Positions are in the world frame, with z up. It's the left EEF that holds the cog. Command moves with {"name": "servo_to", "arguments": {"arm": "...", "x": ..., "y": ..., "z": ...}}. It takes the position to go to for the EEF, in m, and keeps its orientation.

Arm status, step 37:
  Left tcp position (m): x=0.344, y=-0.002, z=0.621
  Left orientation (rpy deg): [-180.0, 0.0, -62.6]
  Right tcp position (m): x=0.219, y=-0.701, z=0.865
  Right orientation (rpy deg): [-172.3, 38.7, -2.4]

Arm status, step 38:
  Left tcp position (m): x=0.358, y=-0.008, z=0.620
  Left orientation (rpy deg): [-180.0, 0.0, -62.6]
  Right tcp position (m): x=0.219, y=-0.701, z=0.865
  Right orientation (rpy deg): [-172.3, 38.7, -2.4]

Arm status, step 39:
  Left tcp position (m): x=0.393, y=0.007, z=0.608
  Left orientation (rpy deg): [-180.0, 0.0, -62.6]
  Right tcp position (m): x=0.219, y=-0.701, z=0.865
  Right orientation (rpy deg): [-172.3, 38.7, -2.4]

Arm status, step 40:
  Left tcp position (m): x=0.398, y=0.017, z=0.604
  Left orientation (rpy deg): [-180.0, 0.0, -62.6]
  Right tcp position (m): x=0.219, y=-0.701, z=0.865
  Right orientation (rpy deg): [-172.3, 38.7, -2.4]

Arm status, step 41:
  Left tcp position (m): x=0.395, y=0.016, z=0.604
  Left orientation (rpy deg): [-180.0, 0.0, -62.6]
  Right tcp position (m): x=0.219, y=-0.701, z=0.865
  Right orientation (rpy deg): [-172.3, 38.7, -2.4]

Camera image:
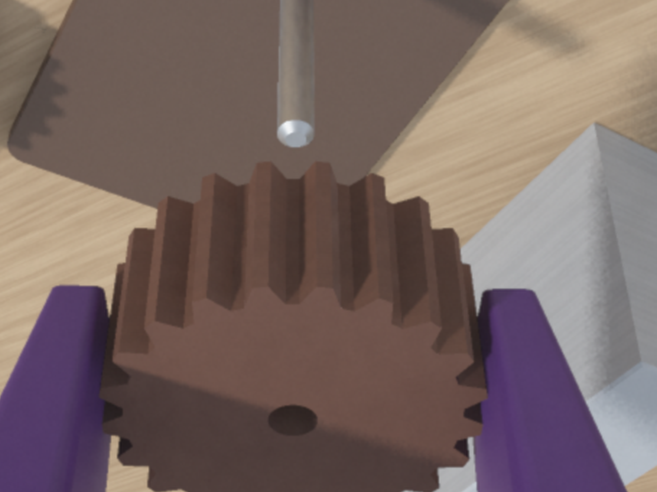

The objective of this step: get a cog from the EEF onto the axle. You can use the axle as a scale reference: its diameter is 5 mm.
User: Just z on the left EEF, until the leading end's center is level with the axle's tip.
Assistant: {"name": "servo_to", "arguments": {"arm": "left", "x": 0.395, "y": 0.016, "z": 0.570}}
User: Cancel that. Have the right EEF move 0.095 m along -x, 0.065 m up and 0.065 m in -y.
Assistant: {"name": "servo_to", "arguments": {"arm": "right", "x": 0.124, "y": -0.766, "z": 0.930}}
